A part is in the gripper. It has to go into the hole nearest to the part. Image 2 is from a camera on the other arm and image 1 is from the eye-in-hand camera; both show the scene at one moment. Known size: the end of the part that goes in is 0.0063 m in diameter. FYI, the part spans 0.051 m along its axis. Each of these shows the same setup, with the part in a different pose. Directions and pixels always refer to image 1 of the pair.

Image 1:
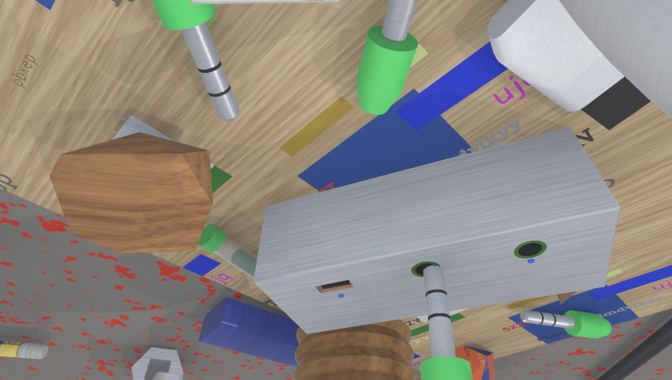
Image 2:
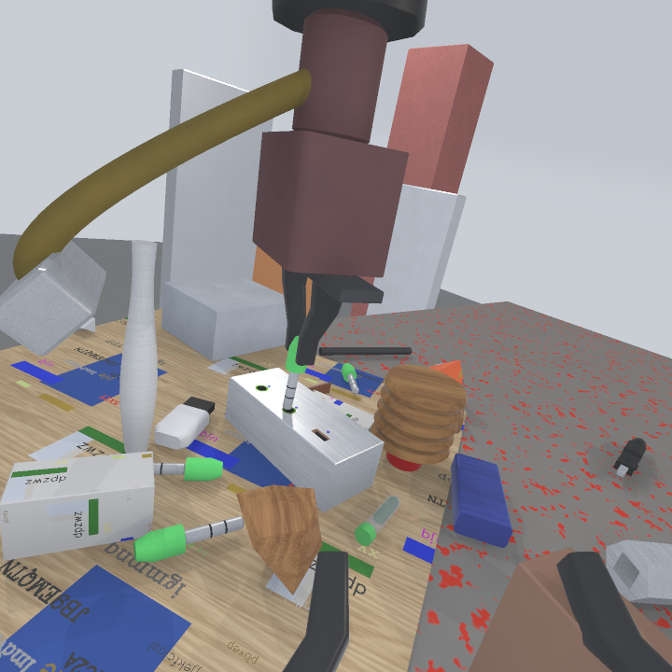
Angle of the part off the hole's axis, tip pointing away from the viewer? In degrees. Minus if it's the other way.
0
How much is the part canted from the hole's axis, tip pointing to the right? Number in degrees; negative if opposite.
+3
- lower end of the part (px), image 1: [432, 268]
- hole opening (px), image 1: [425, 269]
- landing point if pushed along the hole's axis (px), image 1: [432, 267]
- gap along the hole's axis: 0.03 cm

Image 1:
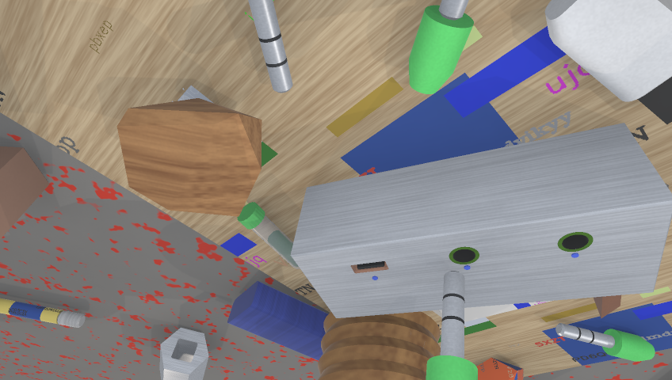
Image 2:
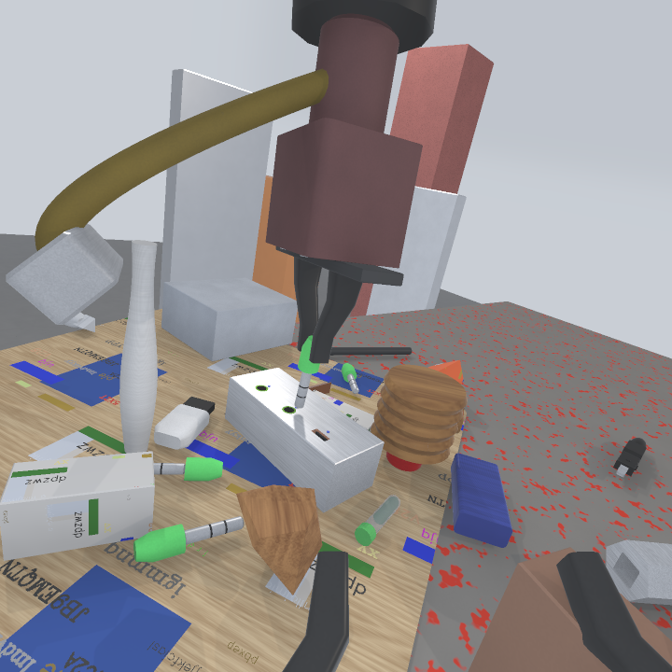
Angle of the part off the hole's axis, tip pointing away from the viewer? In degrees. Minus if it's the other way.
+2
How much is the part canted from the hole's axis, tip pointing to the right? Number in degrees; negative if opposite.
+6
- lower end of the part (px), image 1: [454, 274]
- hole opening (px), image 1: [464, 255]
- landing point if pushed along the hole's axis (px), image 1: [453, 264]
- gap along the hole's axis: 0.39 cm
